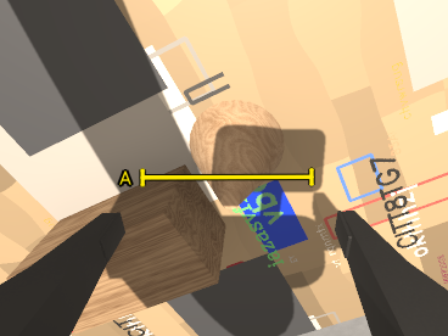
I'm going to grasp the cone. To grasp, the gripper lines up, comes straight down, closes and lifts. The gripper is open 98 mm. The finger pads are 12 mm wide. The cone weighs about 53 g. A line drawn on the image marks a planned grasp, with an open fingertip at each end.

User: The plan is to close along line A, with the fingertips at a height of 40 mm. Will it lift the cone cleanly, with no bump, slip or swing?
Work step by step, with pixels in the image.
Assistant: Open fingertips: (142, 177) and (311, 176)
Way in: clear.
The fingers overlap it by 26 mm from their tips.
Width at the pads: 31 mm
Once gripped, the pads press on it about 25° from head-on.
Weight: about 53 g
Center of mass: (235, 158), 2 mm horizontally from the middle of where it's gripped
The pads can hold that.
Answer: Yes
